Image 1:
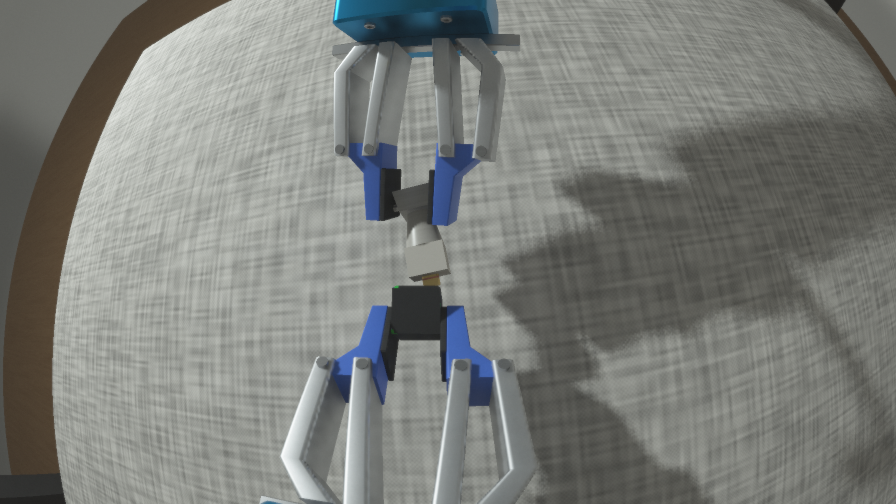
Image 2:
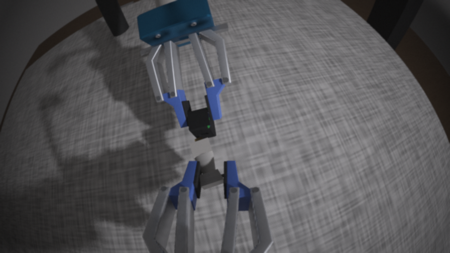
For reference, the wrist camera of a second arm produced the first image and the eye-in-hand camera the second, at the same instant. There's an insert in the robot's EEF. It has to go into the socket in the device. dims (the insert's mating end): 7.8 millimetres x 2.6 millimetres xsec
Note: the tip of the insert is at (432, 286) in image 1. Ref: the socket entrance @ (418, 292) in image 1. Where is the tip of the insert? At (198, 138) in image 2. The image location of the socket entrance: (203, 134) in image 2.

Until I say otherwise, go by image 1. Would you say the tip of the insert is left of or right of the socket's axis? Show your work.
Tip at (432, 286), socket at (418, 292)
Gap along the axis ≈ 2.8 mm
Pushed straight in, it lands at (432, 292)
Its miss has a component of 13.2 px right
Scale that way ≈ 2.26 px/mm
Offset = 13.2 / 2.26 = 5.8 mm
Answer: right

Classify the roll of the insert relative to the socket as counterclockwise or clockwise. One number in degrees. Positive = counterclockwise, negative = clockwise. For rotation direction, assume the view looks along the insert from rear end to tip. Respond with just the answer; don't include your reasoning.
-8

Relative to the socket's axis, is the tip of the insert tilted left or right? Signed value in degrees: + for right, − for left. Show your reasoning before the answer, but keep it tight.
Tip at (432, 286)
30 mm back along its center line: (421, 224)
If it were straight, that would be at (432, 224)
The difference has a component of 11.8 px left
At about 2.12 px/mm, that's 11.8 / 2.12 = 5.6 mm
Its rear end leans asin(5.6 / 30) = 11° that way, so its tip points right
Answer: 11

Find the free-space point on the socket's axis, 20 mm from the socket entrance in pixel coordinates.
(419, 250)

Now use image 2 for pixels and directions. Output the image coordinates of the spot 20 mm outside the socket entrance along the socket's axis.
(206, 154)

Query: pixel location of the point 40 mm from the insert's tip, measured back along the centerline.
(211, 178)

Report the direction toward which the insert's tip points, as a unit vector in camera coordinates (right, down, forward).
[-0.33, -0.82, 0.47]

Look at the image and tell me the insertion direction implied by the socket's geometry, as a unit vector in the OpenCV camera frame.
[-0.17, -0.89, 0.41]

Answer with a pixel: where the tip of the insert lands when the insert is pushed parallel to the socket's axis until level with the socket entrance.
(197, 135)

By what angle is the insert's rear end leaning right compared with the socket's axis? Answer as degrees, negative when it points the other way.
9
